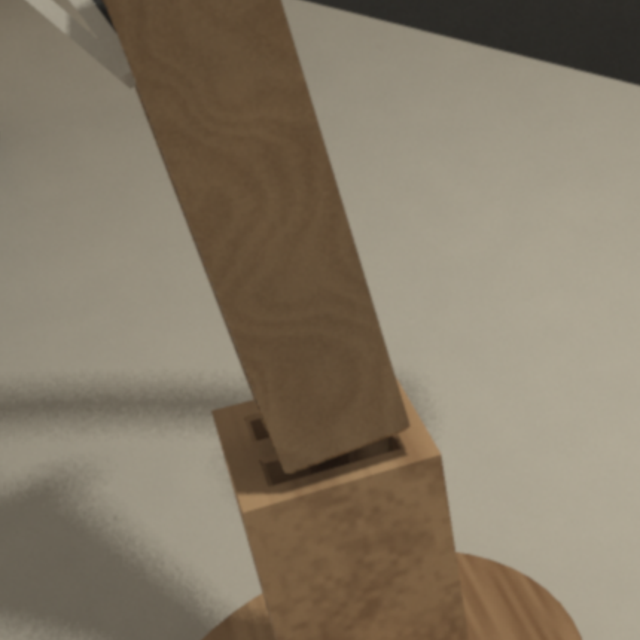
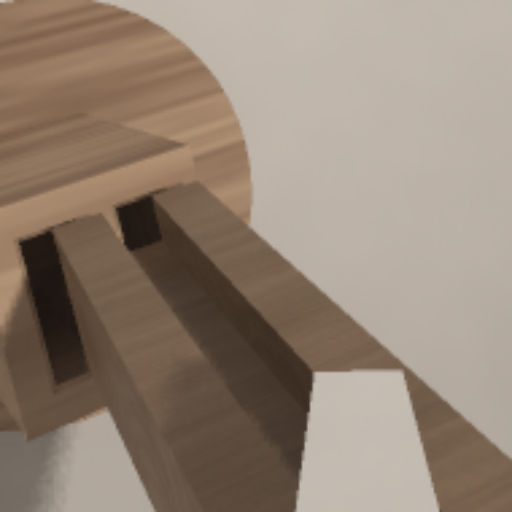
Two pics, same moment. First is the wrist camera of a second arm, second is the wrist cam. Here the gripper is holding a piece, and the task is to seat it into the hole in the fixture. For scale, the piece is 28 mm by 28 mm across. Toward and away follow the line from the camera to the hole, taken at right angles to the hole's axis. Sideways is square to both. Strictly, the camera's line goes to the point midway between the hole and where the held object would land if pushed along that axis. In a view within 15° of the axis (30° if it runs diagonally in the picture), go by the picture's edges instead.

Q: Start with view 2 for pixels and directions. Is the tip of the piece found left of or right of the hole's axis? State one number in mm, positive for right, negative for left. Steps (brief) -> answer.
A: Leading end at (142, 270), hole at (111, 287)
Gap along the axis ≈ 3.9 mm
Pushed straight in, it lands at (135, 265)
Its miss has a component of 23.8 px right
Scale that way ≈ 5.09 px/mm
Offset = 23.8 / 5.09 = 4.7 mm
Final answer: 4.7

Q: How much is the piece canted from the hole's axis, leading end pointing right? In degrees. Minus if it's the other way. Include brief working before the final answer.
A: Leading end at (142, 270)
50 mm back along its center line: (225, 387)
If it were straight, that would be at (253, 344)
The difference has a component of 26.3 px left
At about 6.36 px/mm, that's 26.3 / 6.36 = 4.1 mm
Its tail end leans asin(4.1 / 50) = 5° that way, so its leading end points right
Final answer: 5

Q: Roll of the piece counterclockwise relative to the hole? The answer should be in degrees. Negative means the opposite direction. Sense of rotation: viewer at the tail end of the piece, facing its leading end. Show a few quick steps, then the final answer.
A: Across its leading end, its midline runs from (75, 294) to (205, 247)
Matched to the hole, that would run from (75, 293) to (205, 248)
So it's rolled about 1° counterclockwise
Final answer: 1

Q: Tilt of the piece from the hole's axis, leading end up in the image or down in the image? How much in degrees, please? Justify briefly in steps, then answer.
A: Leading end at (142, 270)
50 mm back along its center line: (225, 387)
If it were straight, that would be at (253, 344)
The difference has a component of 39.3 px down in the image
At about 6.85 px/mm, that's 39.3 / 6.85 = 5.7 mm
Its tail end leans asin(5.7 / 50) = 7° that way, so its leading end points up in the image
Final answer: up, 7°

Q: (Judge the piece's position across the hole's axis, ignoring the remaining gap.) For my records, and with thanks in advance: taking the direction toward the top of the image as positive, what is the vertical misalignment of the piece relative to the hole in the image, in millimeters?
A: +3.6 mm
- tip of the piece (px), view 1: (335, 427)
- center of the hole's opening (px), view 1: (323, 431)
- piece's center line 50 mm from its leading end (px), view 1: (266, 226)
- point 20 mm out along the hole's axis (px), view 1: (307, 359)
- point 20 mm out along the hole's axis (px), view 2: (146, 314)
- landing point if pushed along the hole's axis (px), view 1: (338, 441)
